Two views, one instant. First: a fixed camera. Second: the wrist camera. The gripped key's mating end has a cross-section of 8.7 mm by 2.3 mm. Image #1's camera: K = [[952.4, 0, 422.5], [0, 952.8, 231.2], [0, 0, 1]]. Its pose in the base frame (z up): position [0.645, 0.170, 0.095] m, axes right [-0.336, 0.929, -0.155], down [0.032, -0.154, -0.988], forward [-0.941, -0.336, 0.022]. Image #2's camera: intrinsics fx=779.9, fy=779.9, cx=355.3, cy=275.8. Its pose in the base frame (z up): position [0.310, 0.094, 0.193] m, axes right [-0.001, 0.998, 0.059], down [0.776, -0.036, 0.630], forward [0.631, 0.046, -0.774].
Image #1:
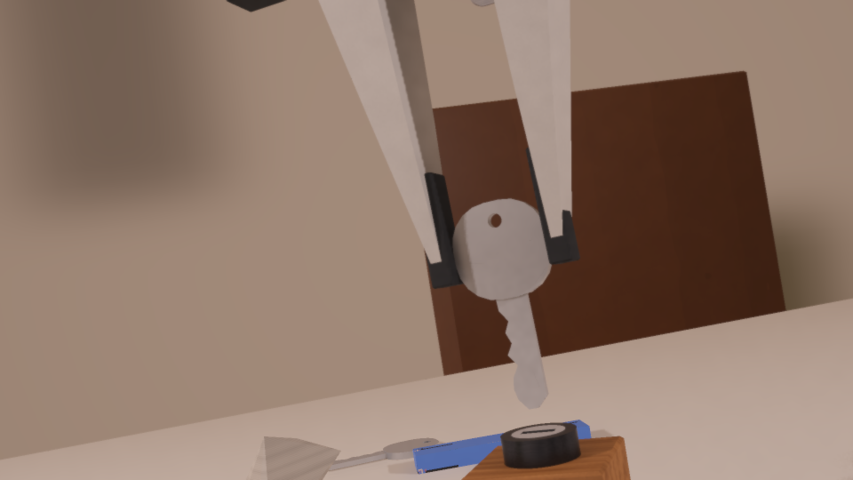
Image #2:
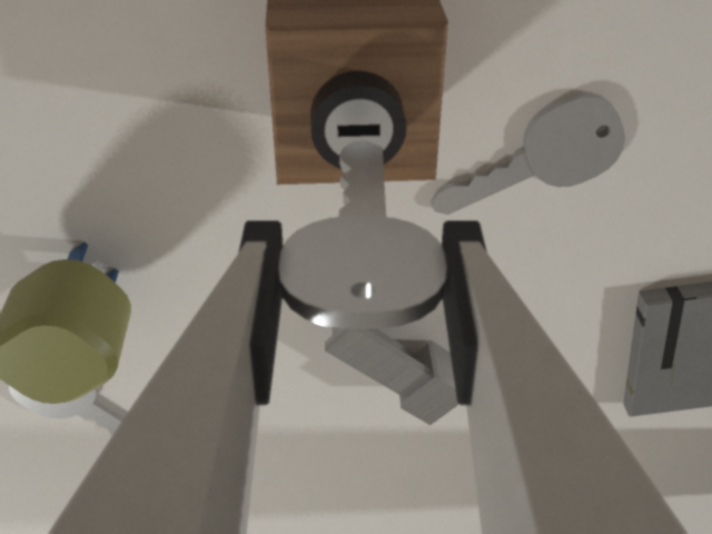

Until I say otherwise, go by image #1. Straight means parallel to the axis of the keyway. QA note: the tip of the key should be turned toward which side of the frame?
Left

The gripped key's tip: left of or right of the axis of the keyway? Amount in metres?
0.000 m

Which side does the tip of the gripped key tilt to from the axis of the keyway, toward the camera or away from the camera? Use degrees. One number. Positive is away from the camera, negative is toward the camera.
-3

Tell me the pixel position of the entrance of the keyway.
[538, 431]

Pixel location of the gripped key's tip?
[534, 408]

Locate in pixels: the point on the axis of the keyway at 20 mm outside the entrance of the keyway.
[526, 358]

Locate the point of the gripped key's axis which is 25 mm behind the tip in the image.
[516, 317]

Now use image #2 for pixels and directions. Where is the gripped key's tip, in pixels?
[361, 145]

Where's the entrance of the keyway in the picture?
[359, 130]

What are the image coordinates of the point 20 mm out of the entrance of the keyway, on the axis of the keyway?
[365, 179]

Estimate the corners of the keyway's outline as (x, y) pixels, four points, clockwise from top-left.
[337, 125], [380, 123], [380, 135], [337, 137]

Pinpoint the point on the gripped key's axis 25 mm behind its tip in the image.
[361, 207]

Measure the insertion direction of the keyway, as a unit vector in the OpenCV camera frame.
[-0.06, -0.63, 0.77]

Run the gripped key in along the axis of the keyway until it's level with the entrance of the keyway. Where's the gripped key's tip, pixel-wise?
[359, 130]

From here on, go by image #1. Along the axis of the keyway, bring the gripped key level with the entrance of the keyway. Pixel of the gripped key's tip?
[538, 431]
